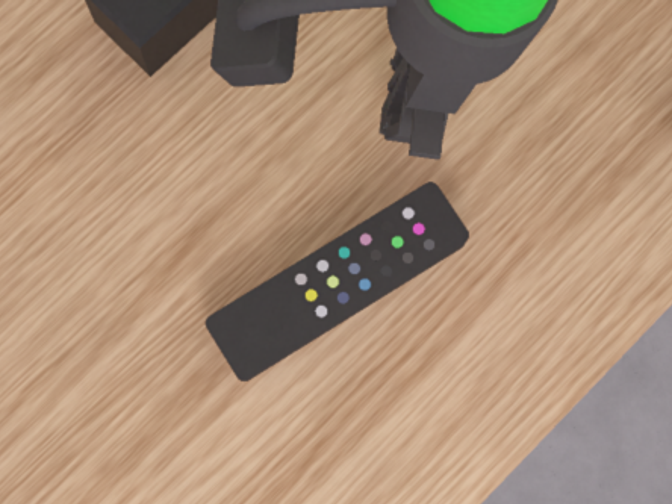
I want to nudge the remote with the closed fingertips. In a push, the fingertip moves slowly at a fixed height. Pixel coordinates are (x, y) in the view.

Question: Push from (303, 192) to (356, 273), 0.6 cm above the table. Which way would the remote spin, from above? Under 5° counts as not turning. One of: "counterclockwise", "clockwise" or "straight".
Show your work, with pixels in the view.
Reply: In the view, it goes mostly down.
The center of mass is at (337, 281).
The push's line passes right of the center of mass.
Pushing down, right of the center of mass, turns it clockwise.
Answer: clockwise
